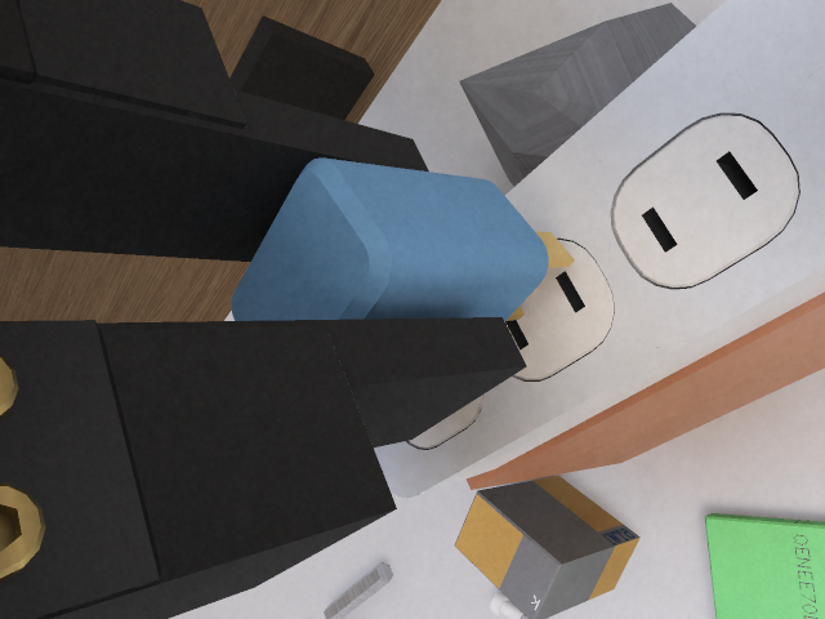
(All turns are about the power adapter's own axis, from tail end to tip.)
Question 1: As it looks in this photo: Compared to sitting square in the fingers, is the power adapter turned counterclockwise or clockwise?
Counterclockwise
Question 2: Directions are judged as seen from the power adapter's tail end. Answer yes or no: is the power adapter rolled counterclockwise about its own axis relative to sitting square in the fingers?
Yes
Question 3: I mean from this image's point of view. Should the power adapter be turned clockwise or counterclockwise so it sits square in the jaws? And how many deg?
10.0° clockwise
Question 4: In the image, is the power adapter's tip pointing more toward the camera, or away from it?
Away
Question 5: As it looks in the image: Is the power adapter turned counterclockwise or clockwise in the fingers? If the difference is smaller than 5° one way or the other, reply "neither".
Counterclockwise
